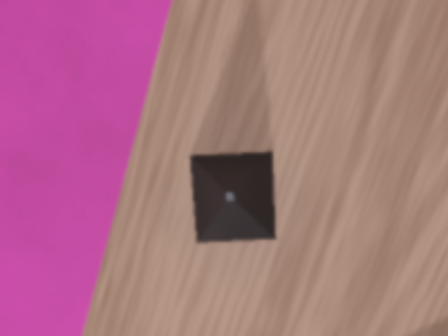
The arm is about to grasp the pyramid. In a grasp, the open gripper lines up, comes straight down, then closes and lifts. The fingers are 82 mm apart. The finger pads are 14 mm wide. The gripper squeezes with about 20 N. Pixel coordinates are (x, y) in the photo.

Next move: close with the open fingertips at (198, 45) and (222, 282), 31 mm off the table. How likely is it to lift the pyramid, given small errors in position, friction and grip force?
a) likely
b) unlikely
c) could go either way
a
